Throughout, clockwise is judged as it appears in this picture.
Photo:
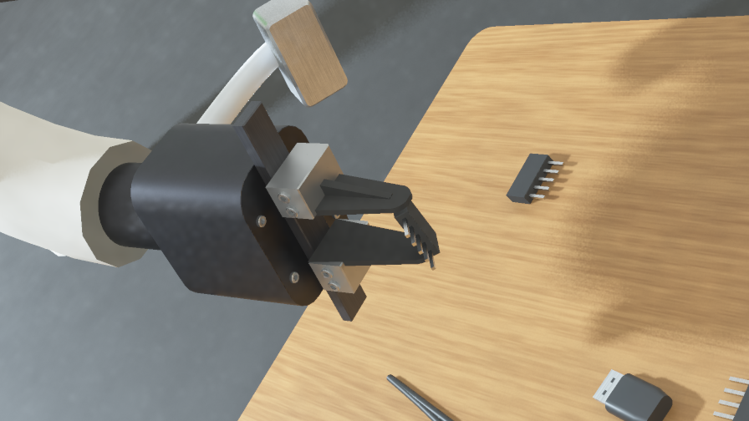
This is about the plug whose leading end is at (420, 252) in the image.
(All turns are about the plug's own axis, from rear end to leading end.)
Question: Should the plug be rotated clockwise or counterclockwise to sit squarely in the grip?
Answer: Clockwise

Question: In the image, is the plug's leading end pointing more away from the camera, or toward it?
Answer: Toward
